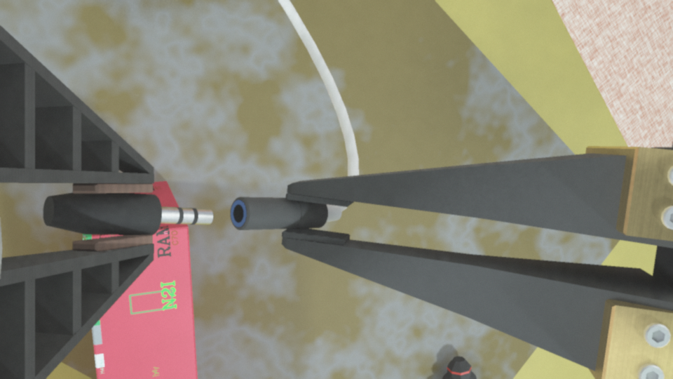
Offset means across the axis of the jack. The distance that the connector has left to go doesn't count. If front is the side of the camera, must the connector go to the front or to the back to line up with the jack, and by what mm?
To the front, 2 mm.

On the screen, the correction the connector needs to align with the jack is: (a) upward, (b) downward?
(a) upward

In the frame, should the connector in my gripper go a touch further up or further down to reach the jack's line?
up

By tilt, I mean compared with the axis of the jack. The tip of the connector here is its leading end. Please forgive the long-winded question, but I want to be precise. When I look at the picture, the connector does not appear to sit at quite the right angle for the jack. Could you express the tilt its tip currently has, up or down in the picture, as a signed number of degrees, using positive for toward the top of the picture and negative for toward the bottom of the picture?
-2°

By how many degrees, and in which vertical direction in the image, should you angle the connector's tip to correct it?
2° up
